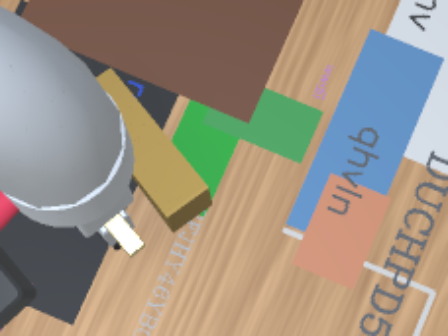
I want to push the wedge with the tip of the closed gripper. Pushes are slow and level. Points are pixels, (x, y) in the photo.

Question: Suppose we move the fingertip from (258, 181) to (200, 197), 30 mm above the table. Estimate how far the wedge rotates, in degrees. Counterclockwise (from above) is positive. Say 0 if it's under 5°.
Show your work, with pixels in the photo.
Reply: In the photo, it goes mostly left.
The center of mass is at (154, 163). Projected to the push's height, it's at (151, 157).
The push's line passes below the center of mass.
Pushing left, below the center of mass, turns it clockwise.
Answer: -12
